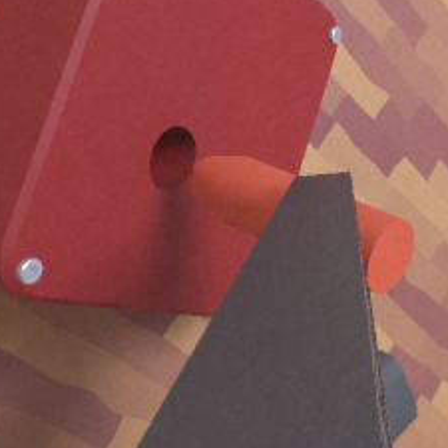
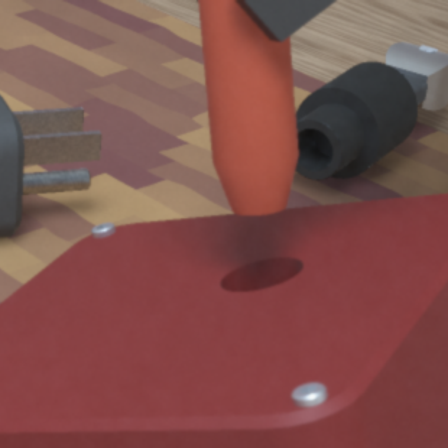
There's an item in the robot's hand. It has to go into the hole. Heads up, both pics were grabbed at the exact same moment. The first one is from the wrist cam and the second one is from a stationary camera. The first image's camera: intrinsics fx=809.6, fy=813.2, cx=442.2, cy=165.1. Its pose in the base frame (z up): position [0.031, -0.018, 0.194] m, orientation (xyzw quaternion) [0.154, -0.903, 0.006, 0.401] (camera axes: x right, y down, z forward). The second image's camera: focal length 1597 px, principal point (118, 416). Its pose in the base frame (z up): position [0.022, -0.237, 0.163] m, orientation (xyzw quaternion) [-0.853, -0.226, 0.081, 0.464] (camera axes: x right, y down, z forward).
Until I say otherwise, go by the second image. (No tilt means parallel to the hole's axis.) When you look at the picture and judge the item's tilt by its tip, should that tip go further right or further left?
The tip should go further right.
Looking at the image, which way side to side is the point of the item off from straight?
Left
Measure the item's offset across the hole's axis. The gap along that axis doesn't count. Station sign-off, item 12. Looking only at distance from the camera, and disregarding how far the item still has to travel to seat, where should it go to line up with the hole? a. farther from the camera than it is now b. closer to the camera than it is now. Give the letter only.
b
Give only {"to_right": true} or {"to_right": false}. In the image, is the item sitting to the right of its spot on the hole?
{"to_right": true}
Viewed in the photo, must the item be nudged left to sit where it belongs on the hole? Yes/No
Yes
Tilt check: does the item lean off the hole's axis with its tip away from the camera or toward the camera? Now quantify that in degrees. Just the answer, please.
toward, 3°
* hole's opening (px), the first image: (173, 158)
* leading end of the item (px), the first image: (207, 177)
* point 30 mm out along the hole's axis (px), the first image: (298, 191)
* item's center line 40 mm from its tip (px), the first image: (367, 246)
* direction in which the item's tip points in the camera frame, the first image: [-0.83, -0.29, 0.48]
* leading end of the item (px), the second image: (259, 208)
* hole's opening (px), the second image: (261, 274)
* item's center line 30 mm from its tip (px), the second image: (243, 12)
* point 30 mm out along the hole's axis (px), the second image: (216, 91)
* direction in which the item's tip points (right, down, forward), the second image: [0.11, 0.93, 0.36]
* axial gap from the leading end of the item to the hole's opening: 0.010 m
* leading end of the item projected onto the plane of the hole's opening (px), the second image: (273, 269)
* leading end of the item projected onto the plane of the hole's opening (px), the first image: (166, 166)
